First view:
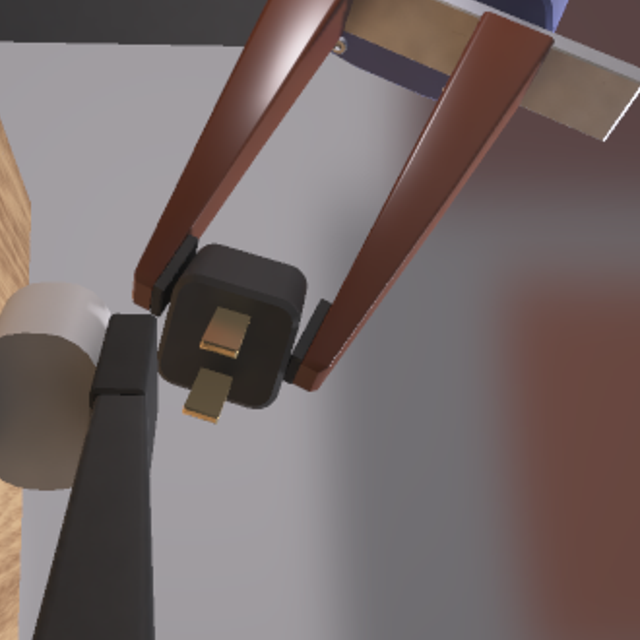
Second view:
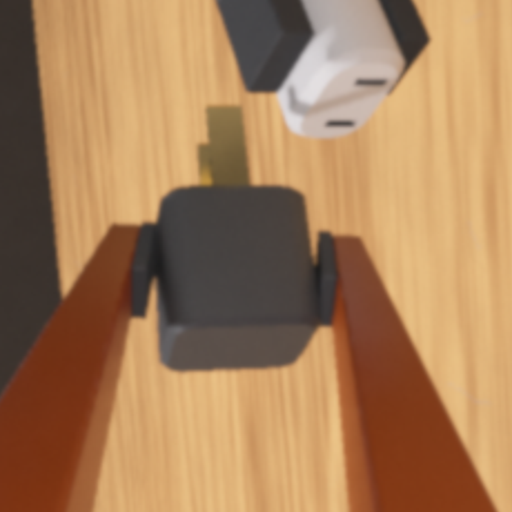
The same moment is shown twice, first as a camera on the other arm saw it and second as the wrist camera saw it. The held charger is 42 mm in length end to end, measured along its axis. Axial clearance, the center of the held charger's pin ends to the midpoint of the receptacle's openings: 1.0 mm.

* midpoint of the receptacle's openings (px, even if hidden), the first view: [49, 352]
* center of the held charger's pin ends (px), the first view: [209, 383]
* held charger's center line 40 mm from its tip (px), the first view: [240, 306]
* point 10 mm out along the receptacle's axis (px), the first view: [59, 325]
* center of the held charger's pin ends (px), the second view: [218, 125]
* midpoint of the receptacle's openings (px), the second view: [355, 103]
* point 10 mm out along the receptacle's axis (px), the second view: [372, 147]
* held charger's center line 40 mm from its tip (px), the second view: [237, 336]
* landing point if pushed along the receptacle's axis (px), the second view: [217, 121]
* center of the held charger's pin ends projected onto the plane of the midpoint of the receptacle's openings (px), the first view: [209, 386]
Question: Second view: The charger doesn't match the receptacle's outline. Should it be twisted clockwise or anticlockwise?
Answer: clockwise
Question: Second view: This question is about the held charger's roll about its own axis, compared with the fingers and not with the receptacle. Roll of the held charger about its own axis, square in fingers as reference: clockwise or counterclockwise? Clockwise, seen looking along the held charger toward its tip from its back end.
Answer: clockwise
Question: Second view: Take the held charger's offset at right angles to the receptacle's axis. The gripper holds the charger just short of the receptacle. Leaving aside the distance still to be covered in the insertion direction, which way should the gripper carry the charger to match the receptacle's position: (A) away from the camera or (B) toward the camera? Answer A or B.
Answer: A
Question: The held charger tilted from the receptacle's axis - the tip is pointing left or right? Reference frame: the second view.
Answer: right
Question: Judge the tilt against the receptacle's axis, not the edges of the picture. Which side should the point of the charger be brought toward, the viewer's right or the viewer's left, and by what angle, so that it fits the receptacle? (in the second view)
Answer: The viewer's left, 10°
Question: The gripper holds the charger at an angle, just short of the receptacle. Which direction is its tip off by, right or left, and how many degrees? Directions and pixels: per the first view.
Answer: Left, 10 degrees
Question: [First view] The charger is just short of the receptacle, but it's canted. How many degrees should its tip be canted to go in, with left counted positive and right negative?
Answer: -10°
